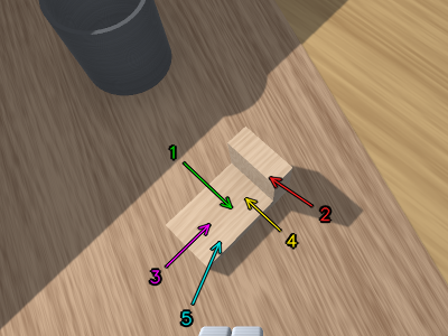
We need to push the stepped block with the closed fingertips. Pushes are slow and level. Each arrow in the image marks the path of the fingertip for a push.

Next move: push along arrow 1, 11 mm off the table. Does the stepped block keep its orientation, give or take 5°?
No
